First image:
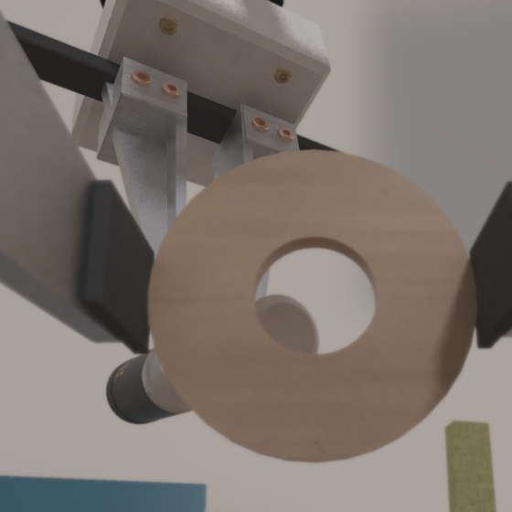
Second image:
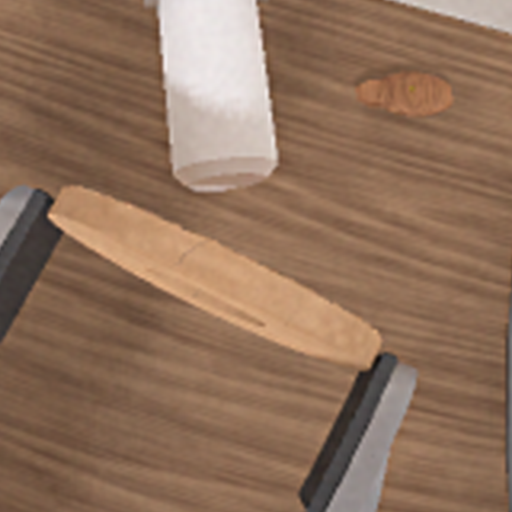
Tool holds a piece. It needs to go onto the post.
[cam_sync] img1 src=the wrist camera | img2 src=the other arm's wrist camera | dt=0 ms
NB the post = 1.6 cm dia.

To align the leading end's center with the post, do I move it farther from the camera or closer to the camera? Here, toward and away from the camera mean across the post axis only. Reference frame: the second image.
farther
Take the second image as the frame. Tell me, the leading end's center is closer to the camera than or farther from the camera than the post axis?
closer
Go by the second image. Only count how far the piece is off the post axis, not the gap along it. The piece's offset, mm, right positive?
-2.4 mm
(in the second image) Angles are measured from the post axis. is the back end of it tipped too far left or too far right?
left
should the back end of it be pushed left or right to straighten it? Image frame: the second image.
right
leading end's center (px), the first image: x=315, y=303
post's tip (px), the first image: x=287, y=334
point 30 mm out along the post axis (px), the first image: x=388, y=295
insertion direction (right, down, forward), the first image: [-0.58, 0.20, 0.79]
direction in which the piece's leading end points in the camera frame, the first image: [-0.07, 0.29, 0.96]
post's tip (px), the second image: x=226, y=182
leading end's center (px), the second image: x=219, y=270
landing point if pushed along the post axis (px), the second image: x=210, y=181
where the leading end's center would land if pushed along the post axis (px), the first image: x=275, y=320
